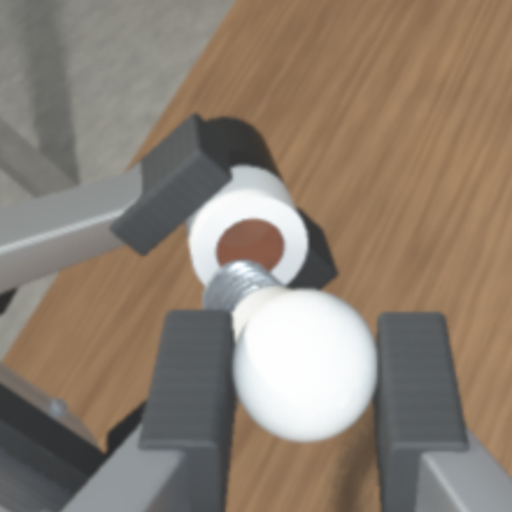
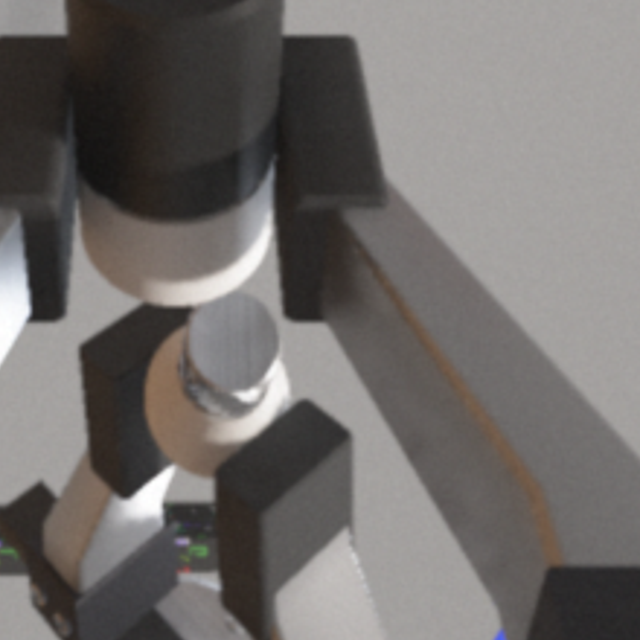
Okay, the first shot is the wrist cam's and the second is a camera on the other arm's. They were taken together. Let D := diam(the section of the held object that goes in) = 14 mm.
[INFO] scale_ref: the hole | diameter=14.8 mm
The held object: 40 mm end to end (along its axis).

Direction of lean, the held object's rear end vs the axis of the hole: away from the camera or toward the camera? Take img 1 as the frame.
toward
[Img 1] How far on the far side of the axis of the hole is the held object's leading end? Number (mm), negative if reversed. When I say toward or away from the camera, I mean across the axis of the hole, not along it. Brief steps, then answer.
Img 1: leading end at (236, 294), hole at (250, 249)
Img 2: leading end at (234, 340), hole at (174, 219)
Let g be the gap along the axis, d the offset away from img 1's camera, and s the offset to the right in img 1
s ≈ -5.1 mm
In img 1 it looks 6.9 mm out along the axis: 0.52 g + 0.86 d + 0.02 s = 6.9
In img 2 it looks 8.3 mm across the axis (right is positive): -0.88 d - 0.48 s = 8.3
Solving: g = 24.5 mm, d = -6.6 mm
Final answer: -6.6
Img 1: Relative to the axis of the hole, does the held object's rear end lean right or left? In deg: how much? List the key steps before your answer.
Leading end at (236, 294)
30 mm back along its center line: (309, 368)
If it were straight, that would be at (265, 401)
The difference has a component of 51.7 px right
At about 6.6 px/mm, that's 51.7 / 6.6 = 7.8 mm
Its rear end leans asin(7.8 / 30) = 15° that way, so its leading end points left
Final answer: 15° right
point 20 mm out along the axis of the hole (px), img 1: (267, 301)
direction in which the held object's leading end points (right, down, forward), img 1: [-0.46, -0.19, 0.87]
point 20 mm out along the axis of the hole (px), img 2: (174, 311)
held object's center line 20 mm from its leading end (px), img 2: (221, 380)
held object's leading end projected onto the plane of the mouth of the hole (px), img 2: (239, 227)
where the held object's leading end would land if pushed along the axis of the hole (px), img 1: (218, 230)
